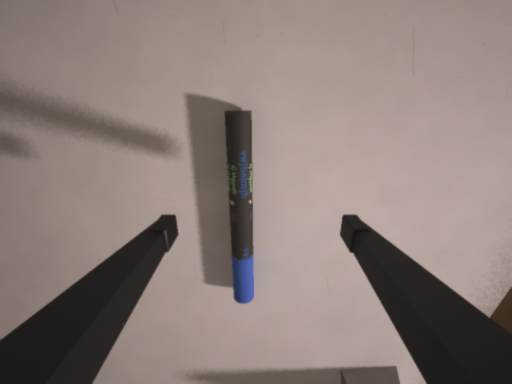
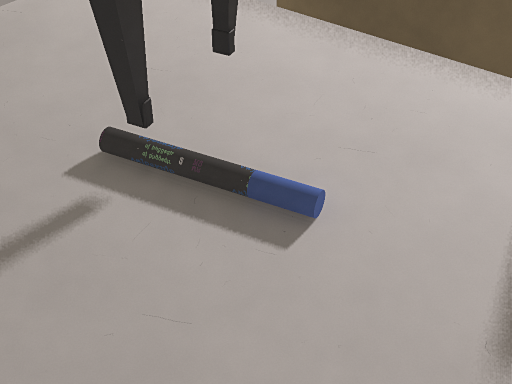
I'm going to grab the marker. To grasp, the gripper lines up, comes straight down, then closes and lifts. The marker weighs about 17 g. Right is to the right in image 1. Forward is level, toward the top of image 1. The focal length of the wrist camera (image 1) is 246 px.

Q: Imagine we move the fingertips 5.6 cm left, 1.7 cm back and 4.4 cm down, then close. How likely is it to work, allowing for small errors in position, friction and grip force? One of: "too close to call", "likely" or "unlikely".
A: unlikely

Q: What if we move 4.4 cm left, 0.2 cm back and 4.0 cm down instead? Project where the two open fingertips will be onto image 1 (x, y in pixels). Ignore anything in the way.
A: (129, 197) and (253, 197)

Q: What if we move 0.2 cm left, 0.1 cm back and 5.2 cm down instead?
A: (197, 190) and (314, 190)

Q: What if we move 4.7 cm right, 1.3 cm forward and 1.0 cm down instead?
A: (271, 193) and (430, 193)

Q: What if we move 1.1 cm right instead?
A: (200, 225) and (363, 225)
